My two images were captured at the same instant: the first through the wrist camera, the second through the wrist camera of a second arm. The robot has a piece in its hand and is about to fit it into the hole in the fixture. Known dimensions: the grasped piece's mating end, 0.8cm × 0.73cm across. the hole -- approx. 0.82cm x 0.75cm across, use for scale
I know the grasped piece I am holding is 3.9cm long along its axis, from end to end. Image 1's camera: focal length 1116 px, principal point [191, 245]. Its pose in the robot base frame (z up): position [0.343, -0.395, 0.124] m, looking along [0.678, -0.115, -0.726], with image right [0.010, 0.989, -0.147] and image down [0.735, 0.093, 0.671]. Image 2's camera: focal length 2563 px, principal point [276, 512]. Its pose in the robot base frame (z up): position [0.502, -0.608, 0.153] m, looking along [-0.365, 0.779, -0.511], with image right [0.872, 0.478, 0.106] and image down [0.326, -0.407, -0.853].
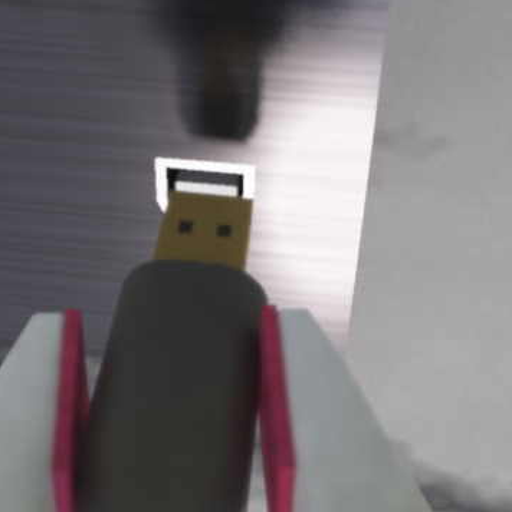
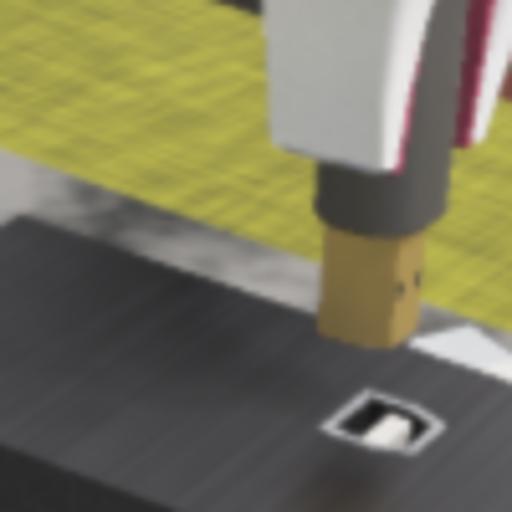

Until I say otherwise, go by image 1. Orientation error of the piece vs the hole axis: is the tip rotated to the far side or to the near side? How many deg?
Far side, 3.8°

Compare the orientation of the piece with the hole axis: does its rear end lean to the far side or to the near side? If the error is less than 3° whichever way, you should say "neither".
Near side

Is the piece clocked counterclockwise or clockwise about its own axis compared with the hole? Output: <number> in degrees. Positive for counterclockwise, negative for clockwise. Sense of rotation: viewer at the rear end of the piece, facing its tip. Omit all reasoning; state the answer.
-1.7
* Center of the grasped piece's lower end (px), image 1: [210, 222]
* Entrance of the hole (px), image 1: [205, 197]
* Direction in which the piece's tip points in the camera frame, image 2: [-0.06, 0.88, 0.47]
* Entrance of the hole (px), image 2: [386, 424]
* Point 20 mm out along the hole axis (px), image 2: [414, 235]
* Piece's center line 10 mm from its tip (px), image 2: [378, 233]
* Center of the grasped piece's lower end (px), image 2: [369, 331]
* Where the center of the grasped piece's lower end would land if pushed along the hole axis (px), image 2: [359, 405]

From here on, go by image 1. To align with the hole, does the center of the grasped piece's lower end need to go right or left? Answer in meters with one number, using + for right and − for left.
-0.001

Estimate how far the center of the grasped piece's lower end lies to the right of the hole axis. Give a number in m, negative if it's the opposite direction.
0.001

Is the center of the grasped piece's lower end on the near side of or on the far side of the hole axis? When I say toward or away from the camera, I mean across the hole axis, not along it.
Near side

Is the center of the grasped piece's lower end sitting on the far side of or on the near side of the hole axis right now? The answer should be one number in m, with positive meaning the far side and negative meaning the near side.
-0.004
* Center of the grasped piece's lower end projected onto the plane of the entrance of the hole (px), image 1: [221, 170]
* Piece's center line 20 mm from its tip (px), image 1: [183, 368]
